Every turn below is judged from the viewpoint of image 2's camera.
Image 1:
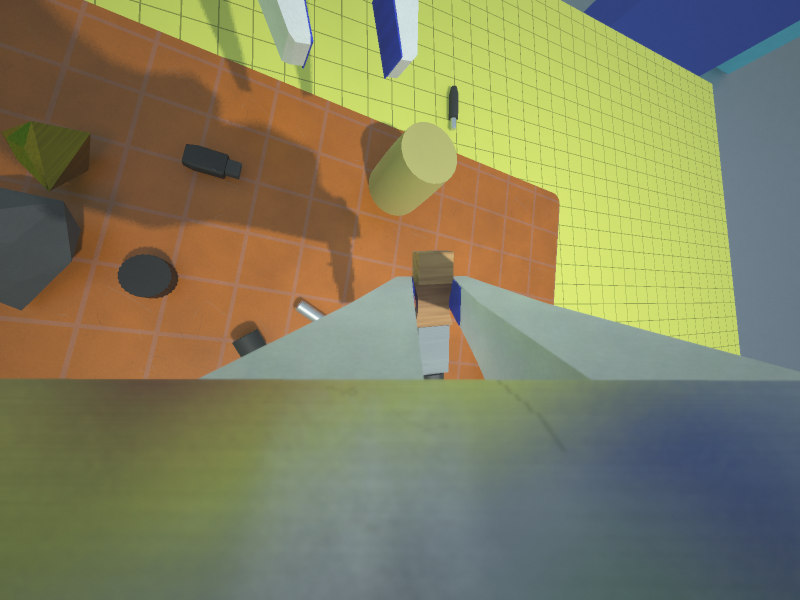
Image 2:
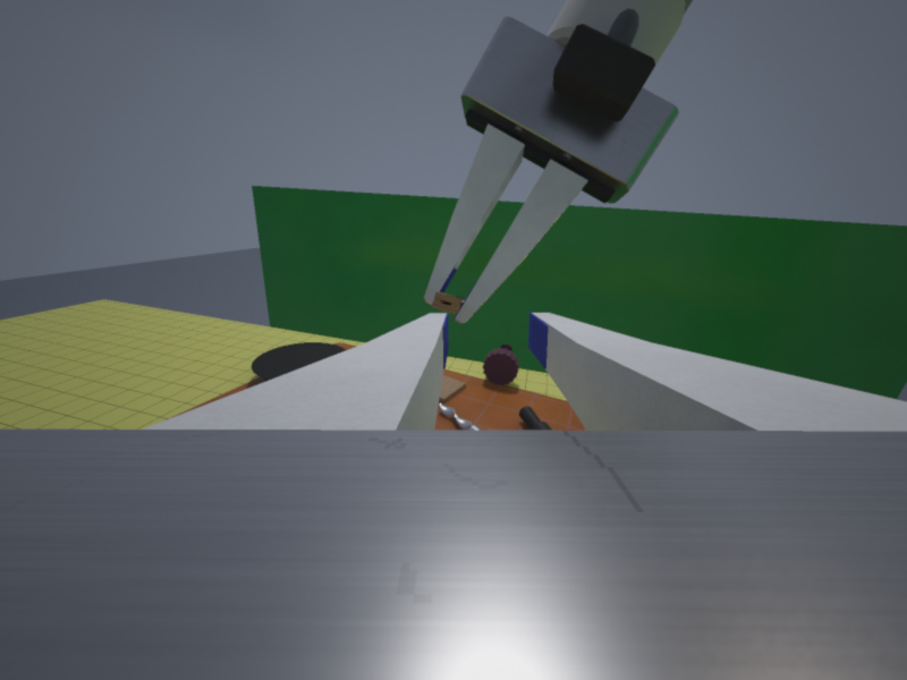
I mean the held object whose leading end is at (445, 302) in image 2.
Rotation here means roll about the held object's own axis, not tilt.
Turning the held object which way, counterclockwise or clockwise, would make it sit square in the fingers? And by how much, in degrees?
clockwise, 15°
